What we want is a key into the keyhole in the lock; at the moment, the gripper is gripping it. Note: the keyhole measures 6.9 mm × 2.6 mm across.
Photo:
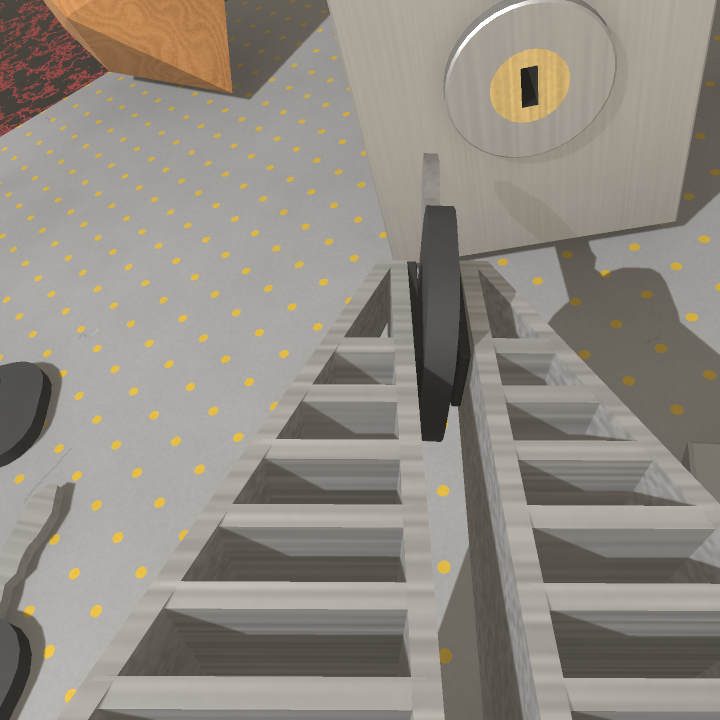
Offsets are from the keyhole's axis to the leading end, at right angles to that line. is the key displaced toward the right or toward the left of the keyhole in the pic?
toward the left
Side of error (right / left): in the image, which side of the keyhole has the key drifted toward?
Left
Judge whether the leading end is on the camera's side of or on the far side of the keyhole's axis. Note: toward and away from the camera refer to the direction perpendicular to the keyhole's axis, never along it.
far side
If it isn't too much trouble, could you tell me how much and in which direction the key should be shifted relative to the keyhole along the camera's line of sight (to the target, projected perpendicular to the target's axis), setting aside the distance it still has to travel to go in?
2.6 mm toward the camera
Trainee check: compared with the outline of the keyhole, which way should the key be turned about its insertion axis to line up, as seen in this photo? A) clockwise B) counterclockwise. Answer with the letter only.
B
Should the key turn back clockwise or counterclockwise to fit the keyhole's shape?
counterclockwise
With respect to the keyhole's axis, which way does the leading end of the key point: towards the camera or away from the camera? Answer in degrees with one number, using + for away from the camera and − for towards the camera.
+4.2
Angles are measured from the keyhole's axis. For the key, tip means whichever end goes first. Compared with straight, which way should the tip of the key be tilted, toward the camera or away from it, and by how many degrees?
Toward the camera, 4.2°
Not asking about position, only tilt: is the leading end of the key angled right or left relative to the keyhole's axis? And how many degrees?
right, 2.2°
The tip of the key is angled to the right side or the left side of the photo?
It is angled to the right side.
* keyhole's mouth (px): (529, 87)
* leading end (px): (430, 158)
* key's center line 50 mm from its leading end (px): (434, 406)
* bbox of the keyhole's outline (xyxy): [520, 65, 538, 108]
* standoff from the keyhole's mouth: 8.1 mm
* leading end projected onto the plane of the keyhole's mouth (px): (427, 129)
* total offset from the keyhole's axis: 17.4 mm
